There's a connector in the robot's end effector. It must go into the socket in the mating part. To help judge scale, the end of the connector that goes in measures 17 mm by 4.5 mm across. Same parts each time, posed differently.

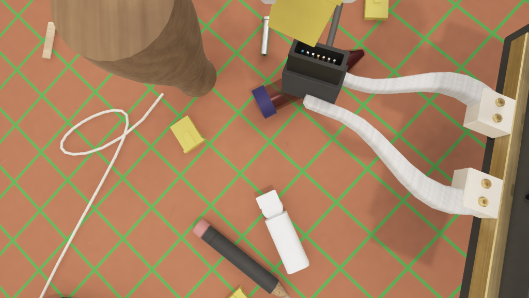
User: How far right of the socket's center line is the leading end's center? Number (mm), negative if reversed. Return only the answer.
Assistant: -9.9
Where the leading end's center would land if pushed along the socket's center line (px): x=291, y=48

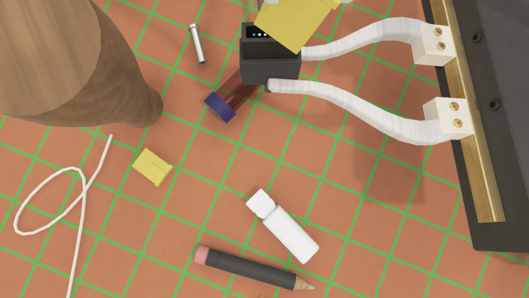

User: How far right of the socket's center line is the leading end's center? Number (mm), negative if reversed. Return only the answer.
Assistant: 2.4
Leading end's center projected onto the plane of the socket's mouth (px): x=277, y=45

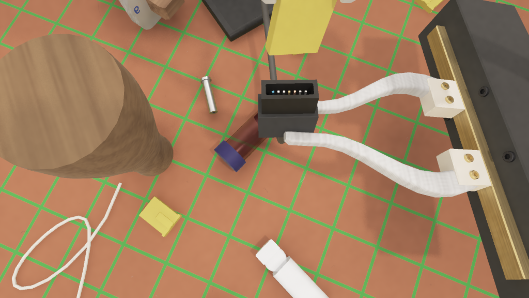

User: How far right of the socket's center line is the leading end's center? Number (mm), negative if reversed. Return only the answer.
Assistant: -1.0
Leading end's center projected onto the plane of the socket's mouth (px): x=288, y=79

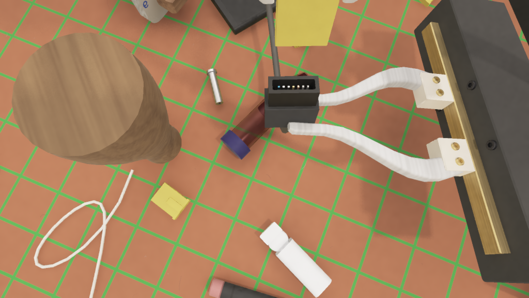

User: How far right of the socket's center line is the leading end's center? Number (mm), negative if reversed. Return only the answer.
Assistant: 0.0
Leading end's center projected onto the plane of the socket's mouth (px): x=293, y=84

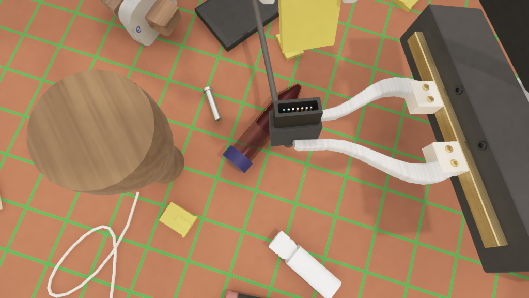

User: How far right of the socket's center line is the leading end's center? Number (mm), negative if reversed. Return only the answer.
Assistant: -1.1
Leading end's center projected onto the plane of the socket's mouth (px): x=296, y=101

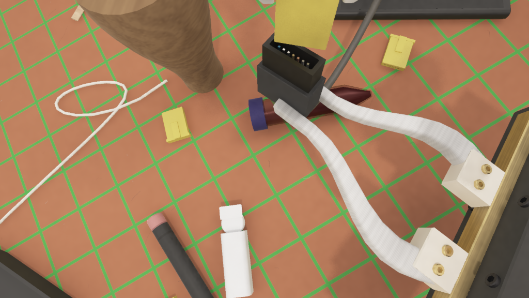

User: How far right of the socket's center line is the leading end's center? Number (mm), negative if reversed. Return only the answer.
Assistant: 1.7
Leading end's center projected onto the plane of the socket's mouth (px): x=299, y=47

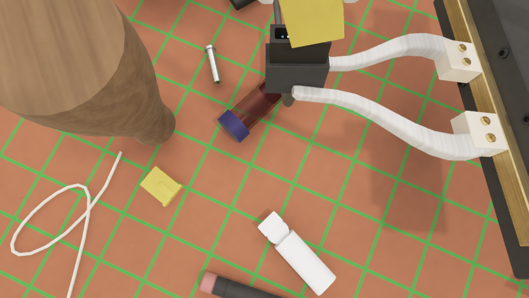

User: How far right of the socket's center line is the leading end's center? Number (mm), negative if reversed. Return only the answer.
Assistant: 5.7
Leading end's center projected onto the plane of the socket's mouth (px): x=315, y=43

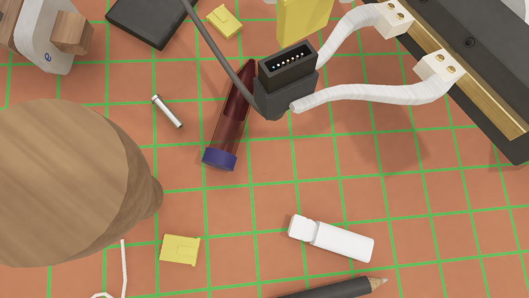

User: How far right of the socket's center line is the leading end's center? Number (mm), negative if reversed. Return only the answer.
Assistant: 3.3
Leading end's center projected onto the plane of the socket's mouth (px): x=298, y=51
